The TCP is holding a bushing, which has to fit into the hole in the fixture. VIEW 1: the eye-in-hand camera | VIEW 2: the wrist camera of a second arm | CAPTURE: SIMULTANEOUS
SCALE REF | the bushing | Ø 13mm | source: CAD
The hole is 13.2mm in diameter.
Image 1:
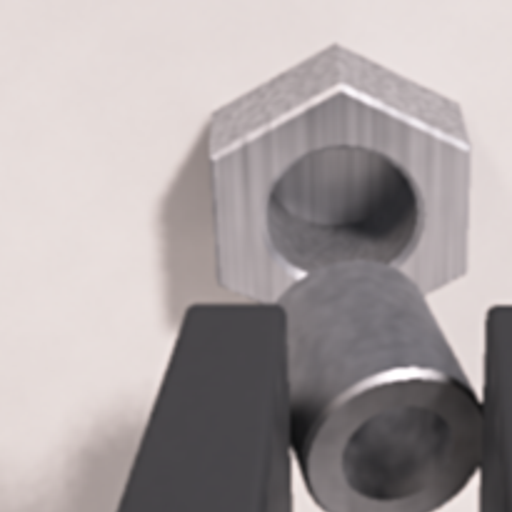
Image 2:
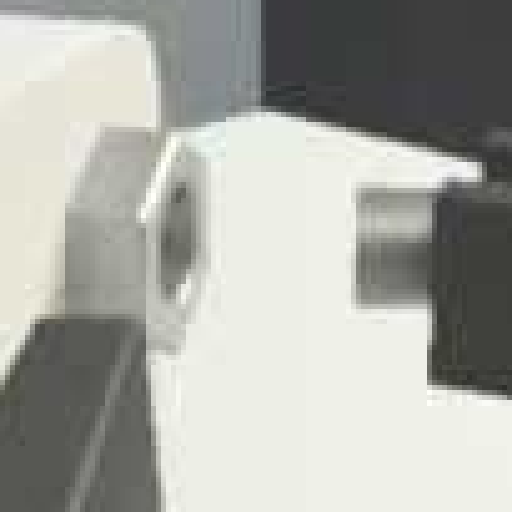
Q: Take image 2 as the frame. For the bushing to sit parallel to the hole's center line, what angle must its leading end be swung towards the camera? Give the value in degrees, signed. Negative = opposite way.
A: -10
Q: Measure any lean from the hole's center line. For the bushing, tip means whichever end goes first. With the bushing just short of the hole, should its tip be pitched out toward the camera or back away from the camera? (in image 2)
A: Back away from the camera
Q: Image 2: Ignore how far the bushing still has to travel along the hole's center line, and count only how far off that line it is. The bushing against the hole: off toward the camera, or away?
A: toward the camera
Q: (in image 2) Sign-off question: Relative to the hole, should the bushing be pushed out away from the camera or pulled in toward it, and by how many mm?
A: Out away from the camera, 1.5 mm
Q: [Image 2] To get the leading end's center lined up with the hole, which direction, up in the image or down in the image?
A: Down
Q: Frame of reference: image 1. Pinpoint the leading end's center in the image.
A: [345, 335]
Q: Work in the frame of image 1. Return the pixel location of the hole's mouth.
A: [342, 218]
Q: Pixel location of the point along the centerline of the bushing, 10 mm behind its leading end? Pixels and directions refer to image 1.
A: [381, 416]
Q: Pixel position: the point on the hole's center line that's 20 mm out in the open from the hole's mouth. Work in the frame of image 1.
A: [357, 355]
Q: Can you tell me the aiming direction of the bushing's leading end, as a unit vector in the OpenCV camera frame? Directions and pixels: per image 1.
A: [-0.26, -0.44, 0.86]
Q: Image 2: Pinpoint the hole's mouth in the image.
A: [179, 244]
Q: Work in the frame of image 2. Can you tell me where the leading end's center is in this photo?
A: [357, 247]
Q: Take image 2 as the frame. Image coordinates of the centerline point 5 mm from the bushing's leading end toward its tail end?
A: [404, 247]
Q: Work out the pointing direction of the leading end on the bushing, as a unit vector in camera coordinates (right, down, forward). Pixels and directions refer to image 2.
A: [-1.00, -0.02, -0.03]
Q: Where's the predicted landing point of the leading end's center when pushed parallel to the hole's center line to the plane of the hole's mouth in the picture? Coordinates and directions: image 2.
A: [176, 231]
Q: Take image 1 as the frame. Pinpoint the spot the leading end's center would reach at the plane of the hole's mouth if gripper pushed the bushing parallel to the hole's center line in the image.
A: [331, 200]
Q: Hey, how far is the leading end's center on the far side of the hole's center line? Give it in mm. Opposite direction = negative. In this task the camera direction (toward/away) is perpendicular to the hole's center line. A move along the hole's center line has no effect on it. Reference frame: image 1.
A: -1.9
